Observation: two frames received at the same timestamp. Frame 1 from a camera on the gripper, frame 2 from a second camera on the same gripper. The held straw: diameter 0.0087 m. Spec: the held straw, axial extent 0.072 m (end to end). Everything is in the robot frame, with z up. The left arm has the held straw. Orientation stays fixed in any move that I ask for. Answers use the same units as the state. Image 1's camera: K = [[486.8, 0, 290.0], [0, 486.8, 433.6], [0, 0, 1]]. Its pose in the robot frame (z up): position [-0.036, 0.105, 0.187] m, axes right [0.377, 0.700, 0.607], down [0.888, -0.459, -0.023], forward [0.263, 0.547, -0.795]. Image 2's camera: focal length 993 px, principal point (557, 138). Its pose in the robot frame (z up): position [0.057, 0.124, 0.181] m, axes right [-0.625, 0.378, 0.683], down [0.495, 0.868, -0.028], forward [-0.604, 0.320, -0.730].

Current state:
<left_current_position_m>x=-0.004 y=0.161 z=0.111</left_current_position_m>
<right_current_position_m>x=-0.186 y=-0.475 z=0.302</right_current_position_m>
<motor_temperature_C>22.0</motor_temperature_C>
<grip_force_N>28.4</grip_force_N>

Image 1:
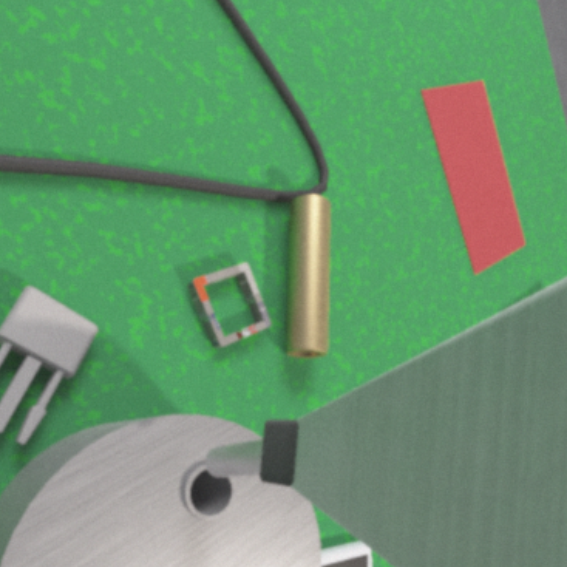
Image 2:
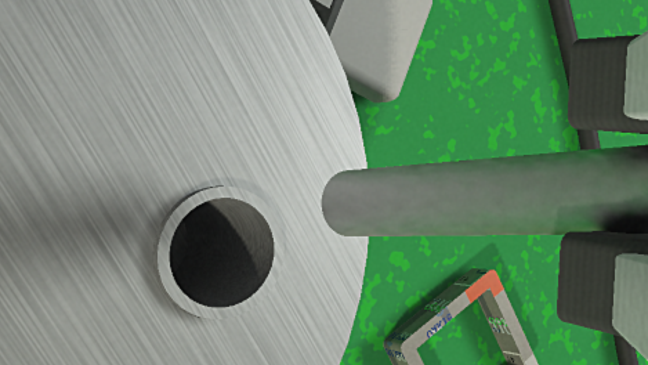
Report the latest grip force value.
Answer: 28.4 N

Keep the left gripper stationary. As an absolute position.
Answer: x=-0.004 y=0.161 z=0.111

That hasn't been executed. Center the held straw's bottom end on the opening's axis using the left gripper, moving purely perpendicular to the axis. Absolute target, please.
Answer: x=0.008 y=0.162 z=0.111
